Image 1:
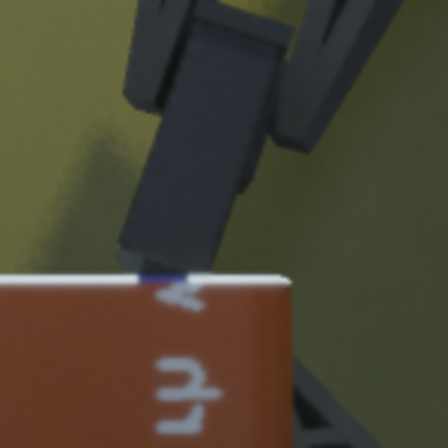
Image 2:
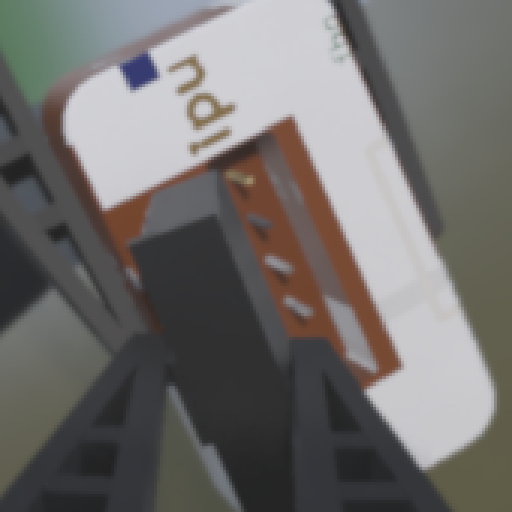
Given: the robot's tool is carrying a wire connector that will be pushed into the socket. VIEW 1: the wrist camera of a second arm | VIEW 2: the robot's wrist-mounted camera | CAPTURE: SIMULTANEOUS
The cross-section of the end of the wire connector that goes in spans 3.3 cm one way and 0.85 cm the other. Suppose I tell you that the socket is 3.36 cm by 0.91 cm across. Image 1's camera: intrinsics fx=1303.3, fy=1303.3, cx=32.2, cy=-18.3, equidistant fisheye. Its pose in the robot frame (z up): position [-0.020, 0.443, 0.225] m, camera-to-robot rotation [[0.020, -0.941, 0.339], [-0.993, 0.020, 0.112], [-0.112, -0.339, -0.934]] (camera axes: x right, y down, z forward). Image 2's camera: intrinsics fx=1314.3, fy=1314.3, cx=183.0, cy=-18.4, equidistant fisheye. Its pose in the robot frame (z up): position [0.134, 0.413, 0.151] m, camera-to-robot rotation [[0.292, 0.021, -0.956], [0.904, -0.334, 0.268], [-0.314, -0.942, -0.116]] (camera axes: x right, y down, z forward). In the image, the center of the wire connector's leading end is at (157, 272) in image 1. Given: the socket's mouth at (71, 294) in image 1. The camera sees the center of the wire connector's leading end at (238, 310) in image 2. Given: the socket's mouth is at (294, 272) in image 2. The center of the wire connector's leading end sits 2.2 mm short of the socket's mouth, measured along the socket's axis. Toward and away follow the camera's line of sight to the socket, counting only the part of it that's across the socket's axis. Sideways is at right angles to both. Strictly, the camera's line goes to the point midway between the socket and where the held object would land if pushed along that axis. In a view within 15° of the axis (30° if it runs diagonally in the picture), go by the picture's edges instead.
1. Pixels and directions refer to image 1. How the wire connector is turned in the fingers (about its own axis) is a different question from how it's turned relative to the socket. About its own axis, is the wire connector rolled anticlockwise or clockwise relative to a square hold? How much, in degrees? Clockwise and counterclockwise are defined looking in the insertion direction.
22.7° anticlockwise
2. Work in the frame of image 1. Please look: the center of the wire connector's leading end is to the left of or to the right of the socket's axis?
Right
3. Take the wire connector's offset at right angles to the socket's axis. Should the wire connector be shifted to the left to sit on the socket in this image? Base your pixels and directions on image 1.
Yes
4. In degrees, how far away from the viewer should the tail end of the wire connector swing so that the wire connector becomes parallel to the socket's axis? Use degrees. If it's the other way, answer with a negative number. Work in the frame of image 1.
0.7
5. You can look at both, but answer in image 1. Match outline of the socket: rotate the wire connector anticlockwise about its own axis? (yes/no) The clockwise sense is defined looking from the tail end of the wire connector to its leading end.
Yes
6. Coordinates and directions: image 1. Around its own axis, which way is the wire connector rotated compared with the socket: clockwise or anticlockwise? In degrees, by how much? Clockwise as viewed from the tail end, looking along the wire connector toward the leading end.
2.4° clockwise
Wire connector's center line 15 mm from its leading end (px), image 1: (206, 130)
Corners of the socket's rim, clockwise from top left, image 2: (202, 162), (271, 127), (380, 372), (316, 409)
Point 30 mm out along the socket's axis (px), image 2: (404, 323)
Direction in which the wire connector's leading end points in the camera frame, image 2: [0.04, -0.08, 1.00]
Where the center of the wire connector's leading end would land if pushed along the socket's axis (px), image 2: (232, 306)
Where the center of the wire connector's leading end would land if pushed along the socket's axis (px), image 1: (157, 294)
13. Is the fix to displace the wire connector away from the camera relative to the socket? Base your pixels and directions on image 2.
Yes
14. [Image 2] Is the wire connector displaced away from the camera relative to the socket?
No
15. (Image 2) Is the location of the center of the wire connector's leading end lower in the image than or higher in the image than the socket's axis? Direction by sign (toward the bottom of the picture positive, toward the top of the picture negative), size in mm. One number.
7
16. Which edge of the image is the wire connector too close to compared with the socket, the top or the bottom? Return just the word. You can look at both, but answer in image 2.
bottom
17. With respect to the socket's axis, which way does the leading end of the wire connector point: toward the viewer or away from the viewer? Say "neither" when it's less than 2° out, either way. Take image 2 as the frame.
Away
